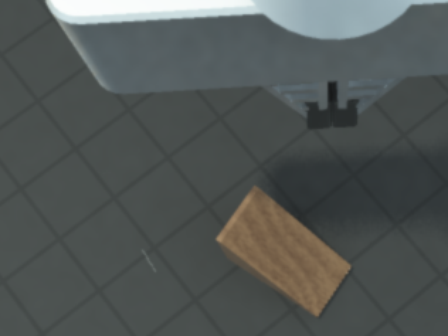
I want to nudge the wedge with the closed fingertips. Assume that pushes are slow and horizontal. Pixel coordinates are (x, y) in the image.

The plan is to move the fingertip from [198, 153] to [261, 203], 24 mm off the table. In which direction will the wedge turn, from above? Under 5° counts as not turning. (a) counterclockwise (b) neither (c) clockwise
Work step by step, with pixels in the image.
In the image, it goes mostly right.
The center of mass is at [274, 248]. Projected to the push's height, it's at [272, 241].
The push's line passes above the center of mass.
Pushing right, above the center of mass, turns it clockwise.
Answer: c
